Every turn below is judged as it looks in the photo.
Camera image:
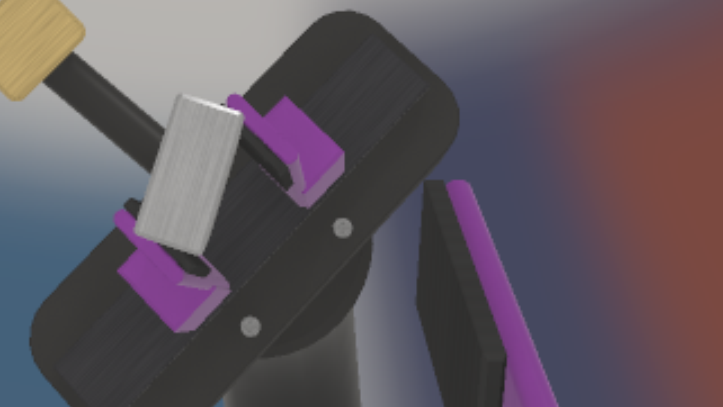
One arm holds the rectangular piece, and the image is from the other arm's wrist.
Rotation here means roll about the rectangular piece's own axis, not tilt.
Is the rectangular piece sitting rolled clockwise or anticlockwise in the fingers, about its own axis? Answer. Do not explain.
anticlockwise
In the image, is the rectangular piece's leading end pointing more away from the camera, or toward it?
toward
